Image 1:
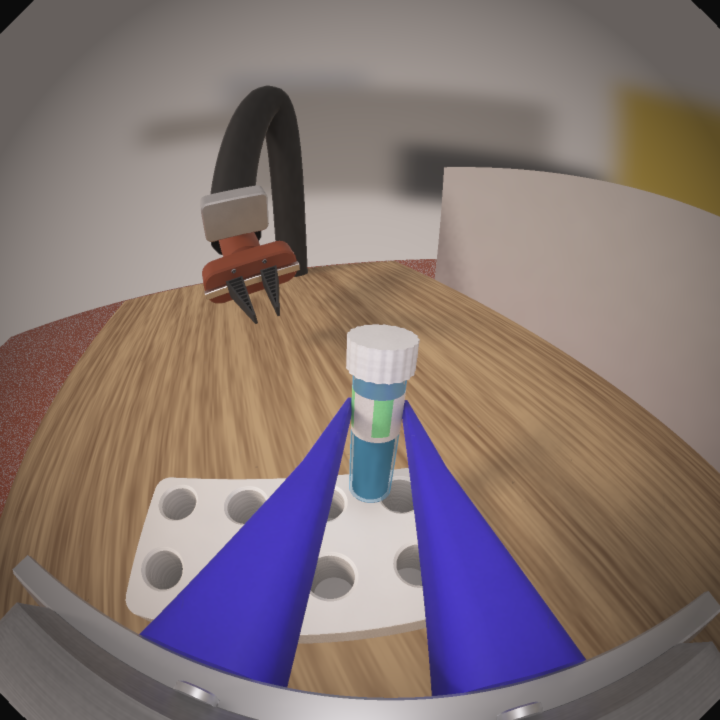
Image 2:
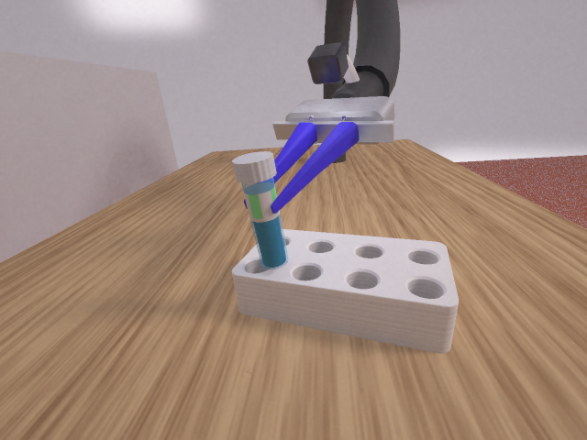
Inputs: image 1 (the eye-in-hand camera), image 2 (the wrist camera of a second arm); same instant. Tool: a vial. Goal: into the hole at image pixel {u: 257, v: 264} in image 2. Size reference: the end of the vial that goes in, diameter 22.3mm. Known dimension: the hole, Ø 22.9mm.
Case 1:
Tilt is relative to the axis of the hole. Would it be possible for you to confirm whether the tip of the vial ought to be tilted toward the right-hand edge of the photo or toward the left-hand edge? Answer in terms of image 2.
It ought to be tilted toward the left-hand edge.

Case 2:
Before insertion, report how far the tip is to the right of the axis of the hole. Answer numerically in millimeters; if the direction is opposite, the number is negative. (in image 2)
14.3

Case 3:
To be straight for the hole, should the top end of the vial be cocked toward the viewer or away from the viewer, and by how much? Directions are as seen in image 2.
Away from the viewer, 4°

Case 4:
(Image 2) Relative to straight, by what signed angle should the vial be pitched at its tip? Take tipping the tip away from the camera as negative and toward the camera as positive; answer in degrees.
+4°

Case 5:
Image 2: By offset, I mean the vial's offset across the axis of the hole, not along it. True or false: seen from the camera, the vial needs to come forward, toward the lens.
False

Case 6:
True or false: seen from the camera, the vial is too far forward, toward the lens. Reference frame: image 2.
True

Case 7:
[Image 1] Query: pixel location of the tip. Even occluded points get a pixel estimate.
[369, 488]

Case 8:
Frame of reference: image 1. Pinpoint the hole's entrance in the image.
[401, 494]

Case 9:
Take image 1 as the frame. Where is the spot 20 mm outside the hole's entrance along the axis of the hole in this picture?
[405, 472]

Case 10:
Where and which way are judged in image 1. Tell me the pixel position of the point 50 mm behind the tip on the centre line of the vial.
[376, 412]

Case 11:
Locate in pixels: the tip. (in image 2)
[274, 261]

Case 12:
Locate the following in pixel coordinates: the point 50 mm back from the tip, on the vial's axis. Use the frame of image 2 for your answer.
[262, 205]

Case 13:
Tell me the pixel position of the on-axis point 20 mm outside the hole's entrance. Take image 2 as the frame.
[254, 243]

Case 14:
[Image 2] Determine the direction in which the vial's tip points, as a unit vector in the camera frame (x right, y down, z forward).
[0.15, 0.88, 0.45]

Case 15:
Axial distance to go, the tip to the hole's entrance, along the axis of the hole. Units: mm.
6.5 mm

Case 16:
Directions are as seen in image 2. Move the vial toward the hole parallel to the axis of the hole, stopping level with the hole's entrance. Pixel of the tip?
[275, 268]

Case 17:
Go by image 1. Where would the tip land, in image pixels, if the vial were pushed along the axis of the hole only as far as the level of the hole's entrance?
[369, 494]

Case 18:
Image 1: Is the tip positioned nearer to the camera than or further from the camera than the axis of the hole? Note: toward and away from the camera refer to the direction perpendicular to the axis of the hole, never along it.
nearer

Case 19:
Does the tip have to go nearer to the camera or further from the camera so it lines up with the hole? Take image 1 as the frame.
further
